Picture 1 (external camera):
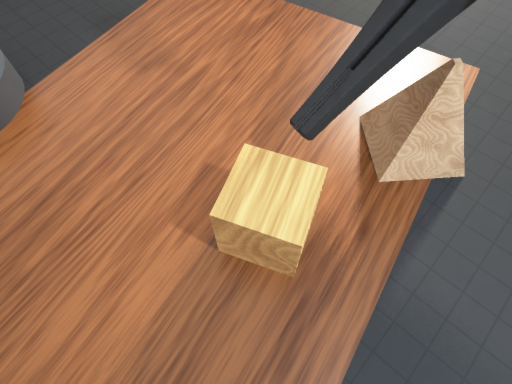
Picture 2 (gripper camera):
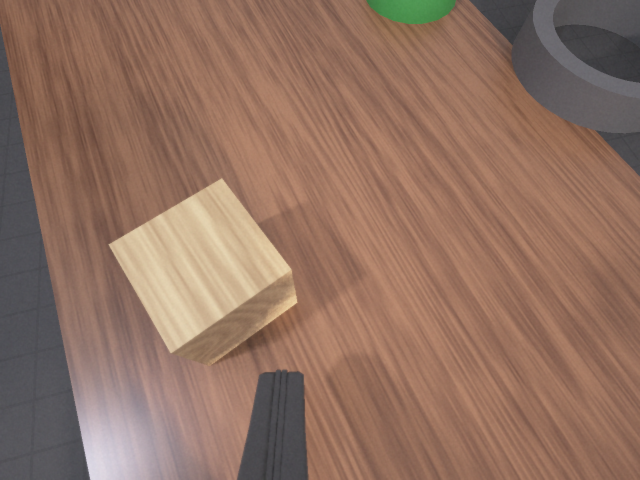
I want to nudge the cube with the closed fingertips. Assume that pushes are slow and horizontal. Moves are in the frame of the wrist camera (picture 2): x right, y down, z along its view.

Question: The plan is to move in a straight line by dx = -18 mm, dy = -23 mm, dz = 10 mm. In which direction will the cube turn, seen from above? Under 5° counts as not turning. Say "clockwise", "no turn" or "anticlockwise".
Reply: no turn

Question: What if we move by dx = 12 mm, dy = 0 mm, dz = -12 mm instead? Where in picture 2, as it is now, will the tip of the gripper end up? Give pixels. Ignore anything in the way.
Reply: (320, 399)

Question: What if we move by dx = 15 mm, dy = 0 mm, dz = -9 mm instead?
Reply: (329, 393)
